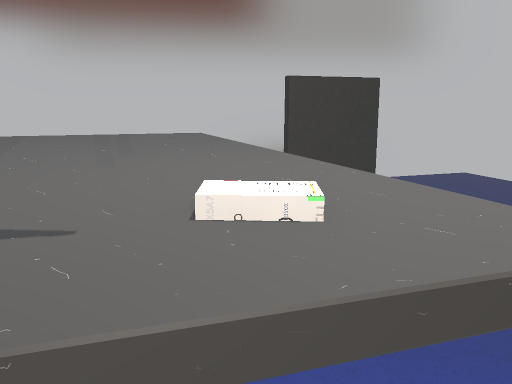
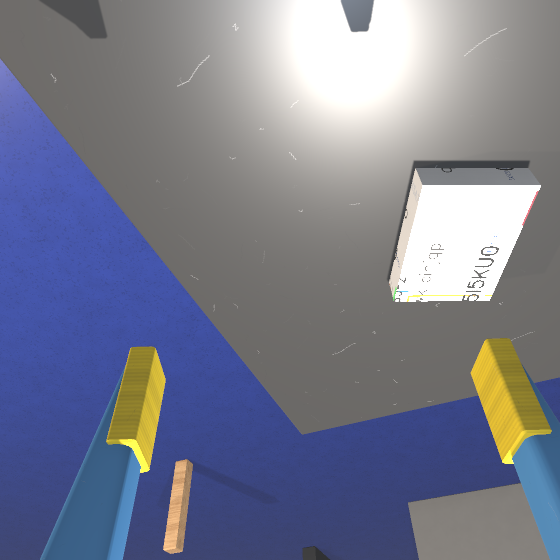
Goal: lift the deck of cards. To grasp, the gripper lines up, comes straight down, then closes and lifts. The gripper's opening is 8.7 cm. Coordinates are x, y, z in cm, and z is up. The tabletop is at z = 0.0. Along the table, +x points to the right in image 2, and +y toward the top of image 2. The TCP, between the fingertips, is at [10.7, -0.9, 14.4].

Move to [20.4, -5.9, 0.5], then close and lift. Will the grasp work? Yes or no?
Yes

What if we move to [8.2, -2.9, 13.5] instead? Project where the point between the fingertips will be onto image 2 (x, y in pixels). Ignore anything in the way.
[235, 377]

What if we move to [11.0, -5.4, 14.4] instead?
[321, 439]

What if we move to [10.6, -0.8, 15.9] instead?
[321, 408]

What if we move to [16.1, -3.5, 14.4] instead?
[485, 407]
